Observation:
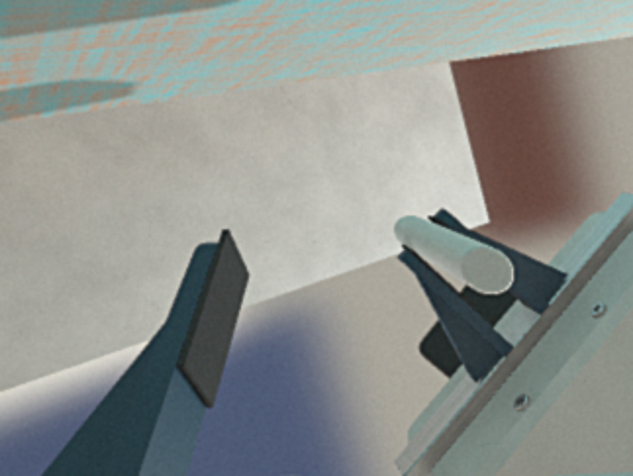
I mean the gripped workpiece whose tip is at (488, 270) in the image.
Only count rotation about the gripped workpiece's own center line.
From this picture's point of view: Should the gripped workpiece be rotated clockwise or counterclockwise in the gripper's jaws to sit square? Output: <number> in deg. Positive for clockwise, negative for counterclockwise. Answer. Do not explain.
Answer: 15

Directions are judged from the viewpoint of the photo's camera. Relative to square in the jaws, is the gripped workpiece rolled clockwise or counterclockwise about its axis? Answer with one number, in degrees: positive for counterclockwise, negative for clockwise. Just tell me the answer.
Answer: 15

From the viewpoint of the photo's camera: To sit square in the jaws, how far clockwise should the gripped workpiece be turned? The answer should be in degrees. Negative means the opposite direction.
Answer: 15
